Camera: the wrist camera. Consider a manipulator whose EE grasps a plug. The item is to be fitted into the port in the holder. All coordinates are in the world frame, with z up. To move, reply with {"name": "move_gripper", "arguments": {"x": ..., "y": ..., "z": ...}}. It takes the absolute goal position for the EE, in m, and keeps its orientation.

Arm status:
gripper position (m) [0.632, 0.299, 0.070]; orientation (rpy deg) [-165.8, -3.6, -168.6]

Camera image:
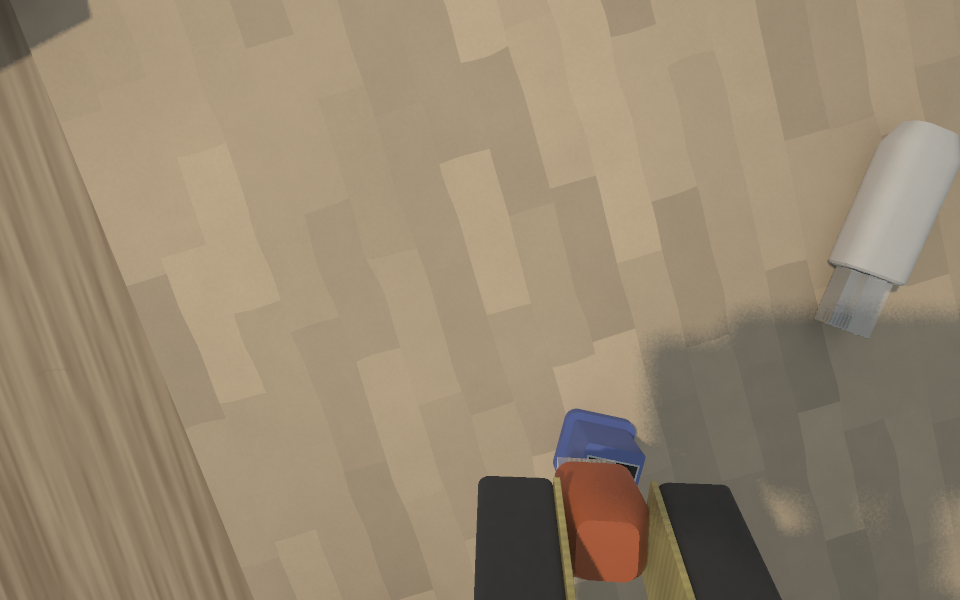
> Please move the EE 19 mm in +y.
{"name": "move_gripper", "arguments": {"x": 0.632, "y": 0.318, "z": 0.070}}
